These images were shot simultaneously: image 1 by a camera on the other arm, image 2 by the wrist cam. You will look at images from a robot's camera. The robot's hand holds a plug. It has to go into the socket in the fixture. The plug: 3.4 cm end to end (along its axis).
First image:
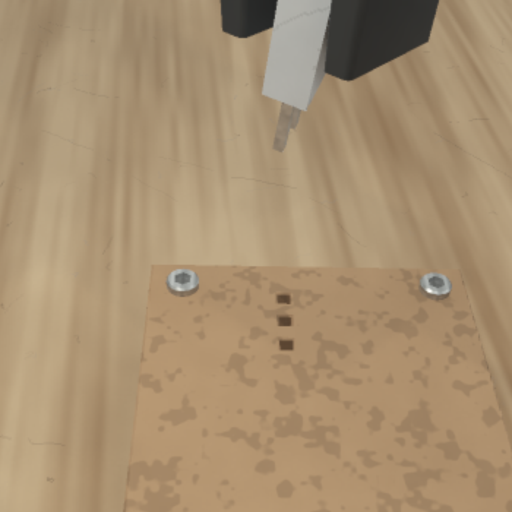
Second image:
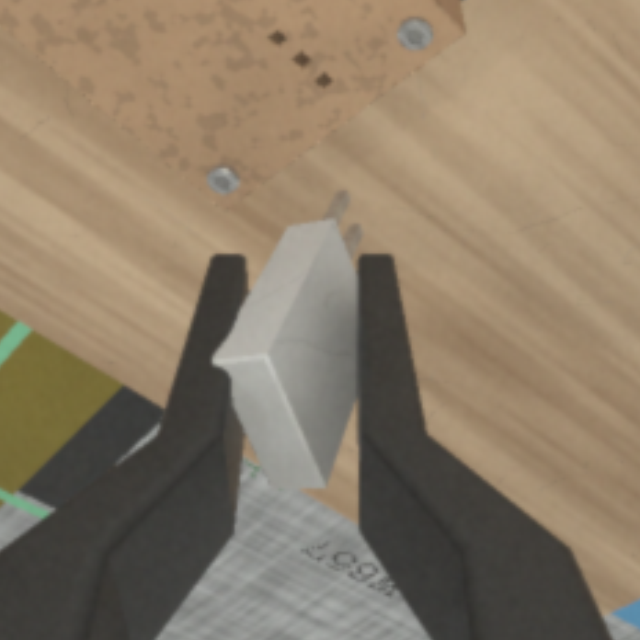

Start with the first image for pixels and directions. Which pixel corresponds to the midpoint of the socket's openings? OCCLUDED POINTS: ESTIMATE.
x=285, y=320

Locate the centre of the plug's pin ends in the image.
x=291, y=124

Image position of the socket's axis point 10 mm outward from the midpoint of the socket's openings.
x=289, y=272

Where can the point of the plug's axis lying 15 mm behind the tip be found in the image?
x=311, y=37

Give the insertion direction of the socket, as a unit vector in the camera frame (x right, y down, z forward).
[-0.05, 0.68, 0.74]

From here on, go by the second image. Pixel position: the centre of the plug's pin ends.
x=356, y=228

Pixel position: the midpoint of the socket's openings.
x=301, y=60

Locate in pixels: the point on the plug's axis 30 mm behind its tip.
x=281, y=399

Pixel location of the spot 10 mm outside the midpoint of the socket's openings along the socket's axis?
x=295, y=95

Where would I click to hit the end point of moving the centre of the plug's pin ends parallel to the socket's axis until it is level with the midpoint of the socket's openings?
x=361, y=116

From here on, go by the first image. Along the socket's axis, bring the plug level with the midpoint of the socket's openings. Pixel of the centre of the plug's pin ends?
x=281, y=262

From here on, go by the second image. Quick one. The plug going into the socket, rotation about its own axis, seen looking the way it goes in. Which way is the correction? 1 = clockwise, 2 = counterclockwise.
2

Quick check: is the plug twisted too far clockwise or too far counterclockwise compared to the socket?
clockwise

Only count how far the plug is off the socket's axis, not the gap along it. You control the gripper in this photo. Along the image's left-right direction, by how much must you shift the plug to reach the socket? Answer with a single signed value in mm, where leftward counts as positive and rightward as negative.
+10.3 mm

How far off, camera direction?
9.2 mm too far from the camera.

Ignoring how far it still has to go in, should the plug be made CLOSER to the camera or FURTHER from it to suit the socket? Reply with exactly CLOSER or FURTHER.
CLOSER

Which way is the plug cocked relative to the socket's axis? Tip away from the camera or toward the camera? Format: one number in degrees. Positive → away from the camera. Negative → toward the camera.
+5

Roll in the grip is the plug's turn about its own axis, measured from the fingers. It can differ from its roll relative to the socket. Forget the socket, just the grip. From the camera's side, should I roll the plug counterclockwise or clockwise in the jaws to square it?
clockwise

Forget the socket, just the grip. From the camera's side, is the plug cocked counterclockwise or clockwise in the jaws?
counterclockwise
